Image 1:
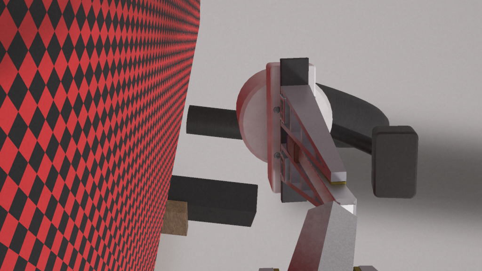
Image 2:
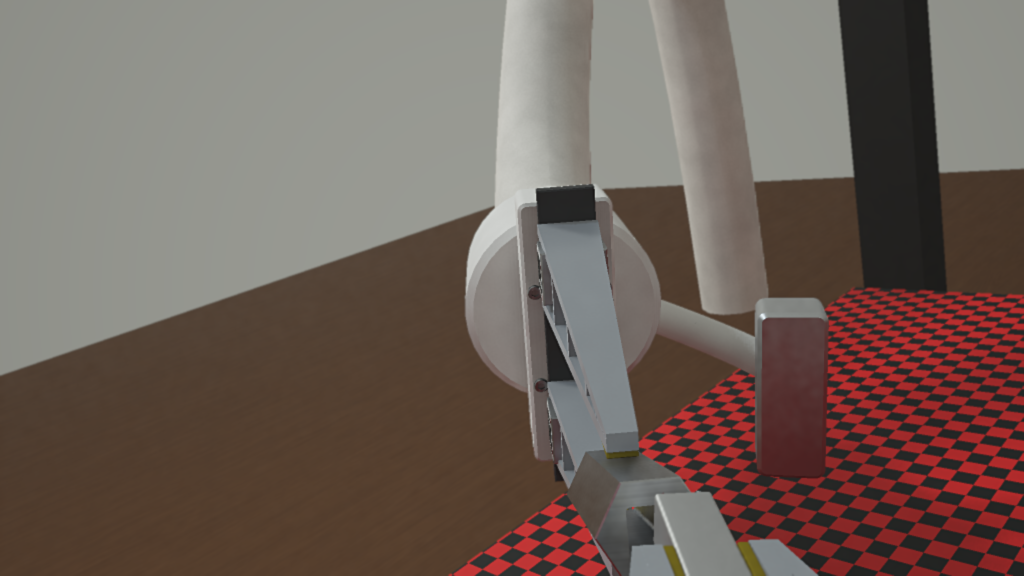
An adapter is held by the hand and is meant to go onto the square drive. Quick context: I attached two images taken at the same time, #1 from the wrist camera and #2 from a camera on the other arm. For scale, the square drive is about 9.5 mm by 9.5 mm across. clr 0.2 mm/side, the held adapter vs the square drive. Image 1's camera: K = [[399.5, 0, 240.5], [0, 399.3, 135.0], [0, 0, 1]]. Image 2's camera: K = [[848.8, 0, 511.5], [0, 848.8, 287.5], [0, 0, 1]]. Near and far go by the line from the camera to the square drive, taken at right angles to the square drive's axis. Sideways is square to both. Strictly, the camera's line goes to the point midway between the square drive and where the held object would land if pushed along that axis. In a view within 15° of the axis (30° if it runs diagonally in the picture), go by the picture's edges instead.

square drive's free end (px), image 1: (346, 211)
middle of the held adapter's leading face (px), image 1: (331, 225)
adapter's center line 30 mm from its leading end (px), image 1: (322, 269)
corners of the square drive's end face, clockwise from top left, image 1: (337, 203), (356, 202), (355, 219), (336, 220)
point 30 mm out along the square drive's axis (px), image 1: (373, 250)
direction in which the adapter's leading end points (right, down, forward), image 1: [0.31, -0.28, 0.91]
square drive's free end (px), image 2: (679, 511)
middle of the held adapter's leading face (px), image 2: (655, 533)
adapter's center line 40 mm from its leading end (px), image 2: (618, 496)
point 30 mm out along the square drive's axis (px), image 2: (646, 432)
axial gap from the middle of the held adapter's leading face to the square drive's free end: 5.9 mm
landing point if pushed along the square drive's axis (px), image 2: (662, 552)
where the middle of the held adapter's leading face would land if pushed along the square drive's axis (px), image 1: (327, 218)
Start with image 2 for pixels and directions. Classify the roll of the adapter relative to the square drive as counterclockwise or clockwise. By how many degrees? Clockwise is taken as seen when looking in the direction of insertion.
clockwise, 2 degrees
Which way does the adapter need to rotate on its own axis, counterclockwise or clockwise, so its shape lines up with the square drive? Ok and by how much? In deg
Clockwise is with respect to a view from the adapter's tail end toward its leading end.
counterclockwise, 2 degrees
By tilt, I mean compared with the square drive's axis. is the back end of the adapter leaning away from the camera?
yes
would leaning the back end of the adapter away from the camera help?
no
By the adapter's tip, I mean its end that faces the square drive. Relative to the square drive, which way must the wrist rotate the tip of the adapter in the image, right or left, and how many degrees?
Left, 8 degrees
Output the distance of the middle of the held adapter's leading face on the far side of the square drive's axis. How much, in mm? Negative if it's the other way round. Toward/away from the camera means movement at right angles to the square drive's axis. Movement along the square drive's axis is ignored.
6.4
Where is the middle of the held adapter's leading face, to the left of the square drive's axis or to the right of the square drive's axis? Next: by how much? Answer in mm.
left, 5.3 mm
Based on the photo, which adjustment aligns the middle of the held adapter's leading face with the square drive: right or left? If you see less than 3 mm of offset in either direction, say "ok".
right
